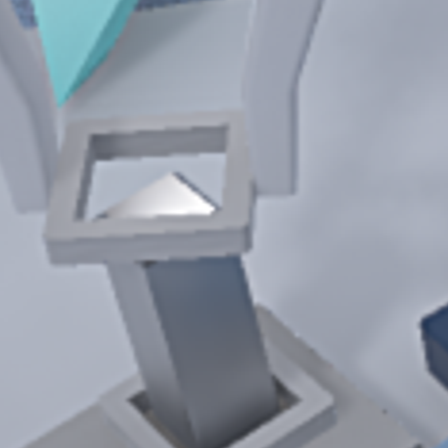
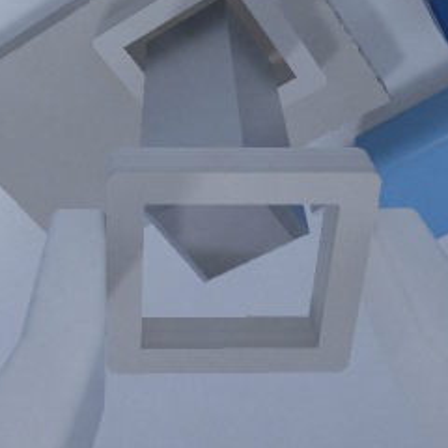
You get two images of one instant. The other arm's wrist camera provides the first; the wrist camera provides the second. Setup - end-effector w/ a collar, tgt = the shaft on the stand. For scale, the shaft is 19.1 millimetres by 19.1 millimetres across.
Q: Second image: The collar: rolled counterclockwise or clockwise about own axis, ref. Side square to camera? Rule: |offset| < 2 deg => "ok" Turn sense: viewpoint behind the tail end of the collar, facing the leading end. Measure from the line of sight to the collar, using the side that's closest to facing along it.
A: clockwise
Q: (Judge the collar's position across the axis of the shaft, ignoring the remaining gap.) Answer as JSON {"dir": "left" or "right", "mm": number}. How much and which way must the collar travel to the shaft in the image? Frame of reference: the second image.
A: {"dir": "left", "mm": 0.6}
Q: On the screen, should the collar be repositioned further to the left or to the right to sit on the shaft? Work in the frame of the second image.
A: It should be repositioned further to the left.
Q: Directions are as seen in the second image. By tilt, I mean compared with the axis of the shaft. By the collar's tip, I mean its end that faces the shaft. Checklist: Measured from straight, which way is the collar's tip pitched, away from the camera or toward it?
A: The tip is pitched 2° away from the camera.
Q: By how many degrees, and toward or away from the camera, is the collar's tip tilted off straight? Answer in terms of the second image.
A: 2 degrees, away from the camera.
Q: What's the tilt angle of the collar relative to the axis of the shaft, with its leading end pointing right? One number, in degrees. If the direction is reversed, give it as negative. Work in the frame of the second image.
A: -4
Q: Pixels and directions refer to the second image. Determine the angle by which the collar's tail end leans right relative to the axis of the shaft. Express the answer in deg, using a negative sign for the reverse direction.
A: 4
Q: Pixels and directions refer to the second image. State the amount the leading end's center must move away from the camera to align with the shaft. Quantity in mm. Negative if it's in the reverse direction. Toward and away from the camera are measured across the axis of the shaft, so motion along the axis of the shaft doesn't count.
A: -1.1
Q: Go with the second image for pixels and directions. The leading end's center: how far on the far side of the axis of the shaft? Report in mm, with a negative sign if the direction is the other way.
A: 1.1
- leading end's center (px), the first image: (157, 198)
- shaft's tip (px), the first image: (158, 210)
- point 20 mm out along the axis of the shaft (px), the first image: (134, 124)
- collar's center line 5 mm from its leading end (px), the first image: (153, 176)
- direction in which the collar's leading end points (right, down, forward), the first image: [0.02, 0.79, 0.61]
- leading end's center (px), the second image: (230, 250)
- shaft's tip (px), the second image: (223, 228)
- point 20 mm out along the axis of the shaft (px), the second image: (232, 336)
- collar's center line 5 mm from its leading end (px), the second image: (234, 274)
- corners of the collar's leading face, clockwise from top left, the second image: (106, 146), (369, 146), (336, 340), (107, 341)
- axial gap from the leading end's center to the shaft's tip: 3.6 mm
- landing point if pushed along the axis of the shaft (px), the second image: (228, 233)
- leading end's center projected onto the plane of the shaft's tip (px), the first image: (162, 213)
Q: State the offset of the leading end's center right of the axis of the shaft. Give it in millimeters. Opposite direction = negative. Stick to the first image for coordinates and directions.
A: 0.5
